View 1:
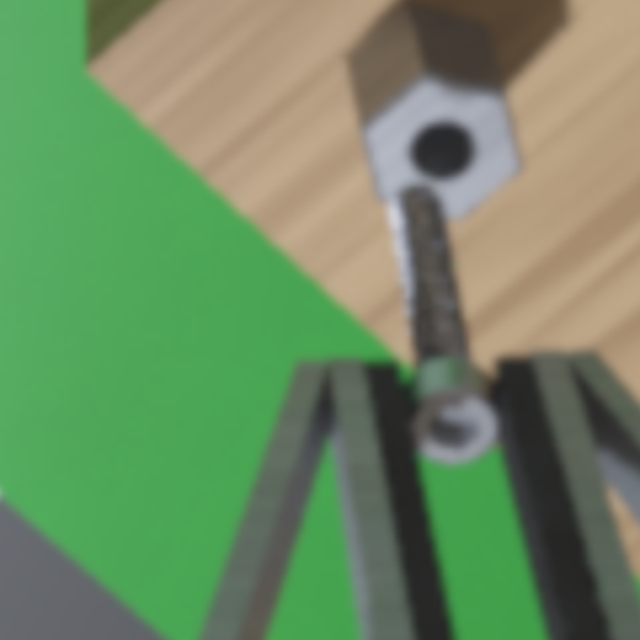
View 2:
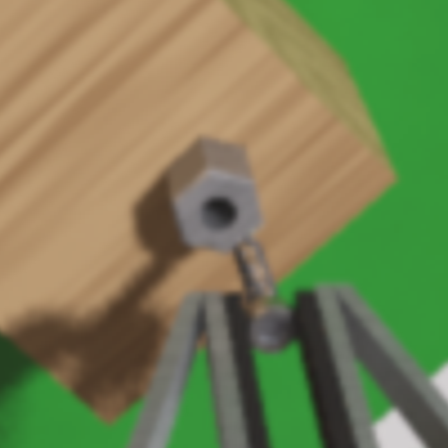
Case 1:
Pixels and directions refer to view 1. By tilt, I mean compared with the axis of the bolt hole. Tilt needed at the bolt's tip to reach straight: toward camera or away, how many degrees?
Away, 4°
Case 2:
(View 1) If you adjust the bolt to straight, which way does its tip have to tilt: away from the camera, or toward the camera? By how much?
Away from the camera, 4 degrees
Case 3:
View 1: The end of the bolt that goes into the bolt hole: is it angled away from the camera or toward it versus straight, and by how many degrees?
Toward the camera, 4°
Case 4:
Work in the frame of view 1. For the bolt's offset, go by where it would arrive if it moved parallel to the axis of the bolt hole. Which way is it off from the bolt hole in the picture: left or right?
Left
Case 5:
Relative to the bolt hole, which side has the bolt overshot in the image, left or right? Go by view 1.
Left
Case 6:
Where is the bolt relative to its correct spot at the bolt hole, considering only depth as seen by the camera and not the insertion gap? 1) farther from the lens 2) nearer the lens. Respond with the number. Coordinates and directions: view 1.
2
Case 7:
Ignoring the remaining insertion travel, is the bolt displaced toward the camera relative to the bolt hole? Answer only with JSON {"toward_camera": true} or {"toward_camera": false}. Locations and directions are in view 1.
{"toward_camera": true}
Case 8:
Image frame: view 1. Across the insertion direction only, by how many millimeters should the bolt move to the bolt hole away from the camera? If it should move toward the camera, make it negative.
+1.2 mm
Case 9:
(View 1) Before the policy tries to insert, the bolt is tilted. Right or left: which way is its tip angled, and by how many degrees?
Right, 2 degrees
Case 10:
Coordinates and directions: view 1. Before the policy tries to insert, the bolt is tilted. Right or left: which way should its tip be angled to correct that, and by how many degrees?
Left, 2 degrees
